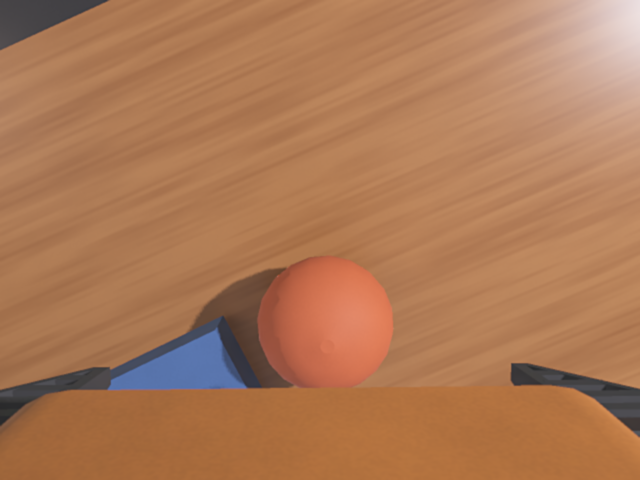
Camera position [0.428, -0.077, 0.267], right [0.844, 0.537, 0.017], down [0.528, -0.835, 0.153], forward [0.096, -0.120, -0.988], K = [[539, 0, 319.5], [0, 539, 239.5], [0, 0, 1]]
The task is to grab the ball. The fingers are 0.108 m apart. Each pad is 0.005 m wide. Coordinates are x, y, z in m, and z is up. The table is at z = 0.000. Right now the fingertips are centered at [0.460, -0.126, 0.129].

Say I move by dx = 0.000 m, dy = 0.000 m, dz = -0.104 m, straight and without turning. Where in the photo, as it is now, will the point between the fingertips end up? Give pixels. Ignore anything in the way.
[311, 283]

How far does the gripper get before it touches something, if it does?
All the way
